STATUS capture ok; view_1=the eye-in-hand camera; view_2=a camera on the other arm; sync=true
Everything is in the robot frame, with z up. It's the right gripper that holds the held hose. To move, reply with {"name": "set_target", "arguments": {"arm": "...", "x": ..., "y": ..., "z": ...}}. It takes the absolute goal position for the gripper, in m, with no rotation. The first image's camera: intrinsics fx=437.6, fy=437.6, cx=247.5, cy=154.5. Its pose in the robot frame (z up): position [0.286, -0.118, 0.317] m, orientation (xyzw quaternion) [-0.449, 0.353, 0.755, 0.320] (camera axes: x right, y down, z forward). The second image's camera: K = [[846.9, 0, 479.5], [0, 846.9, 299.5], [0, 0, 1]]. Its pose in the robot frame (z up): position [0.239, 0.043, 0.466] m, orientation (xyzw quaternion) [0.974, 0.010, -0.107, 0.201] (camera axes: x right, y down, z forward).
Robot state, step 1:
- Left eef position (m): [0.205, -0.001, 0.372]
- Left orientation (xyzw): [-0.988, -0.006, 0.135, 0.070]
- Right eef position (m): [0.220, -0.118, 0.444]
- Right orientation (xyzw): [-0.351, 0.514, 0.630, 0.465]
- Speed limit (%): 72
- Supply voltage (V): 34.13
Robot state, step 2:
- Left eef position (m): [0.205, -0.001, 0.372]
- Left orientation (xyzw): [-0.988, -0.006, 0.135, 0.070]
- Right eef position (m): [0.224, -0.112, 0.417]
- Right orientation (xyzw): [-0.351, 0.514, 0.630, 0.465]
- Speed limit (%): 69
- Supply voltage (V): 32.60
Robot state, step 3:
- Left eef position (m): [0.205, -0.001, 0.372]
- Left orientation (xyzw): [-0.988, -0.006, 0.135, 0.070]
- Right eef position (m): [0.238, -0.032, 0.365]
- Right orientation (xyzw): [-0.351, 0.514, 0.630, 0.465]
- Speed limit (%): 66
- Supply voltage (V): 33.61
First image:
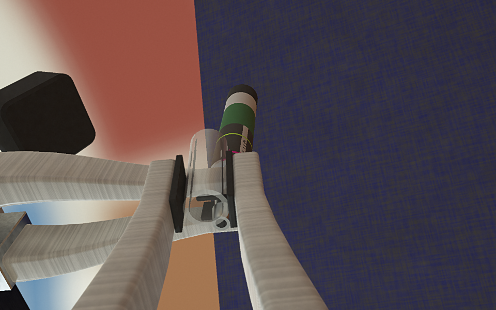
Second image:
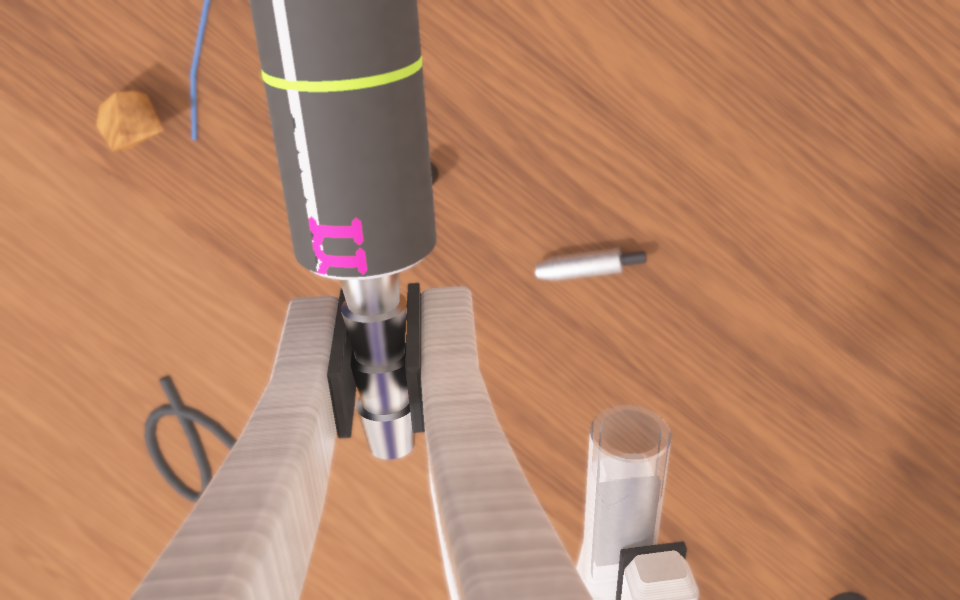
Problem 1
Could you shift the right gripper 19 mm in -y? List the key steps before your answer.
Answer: Now at [0.238, -0.032, 0.365]
Move by [0.000, -0.019, 0.000]
x: 0.238 + 0.000 = 0.238
y: -0.032 - 0.019 = -0.051
z: 0.365 + 0.000 = 0.365
Answer: {"name": "set_target", "arguments": {"arm": "right", "x": 0.238, "y": -0.051, "z": 0.365}}

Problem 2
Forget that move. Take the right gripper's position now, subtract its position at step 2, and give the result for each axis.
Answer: [0.014, 0.080, -0.052]

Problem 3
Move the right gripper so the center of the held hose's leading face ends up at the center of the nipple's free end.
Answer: {"name": "set_target", "arguments": {"arm": "right", "x": 0.209, "y": -0.031, "z": 0.375}}
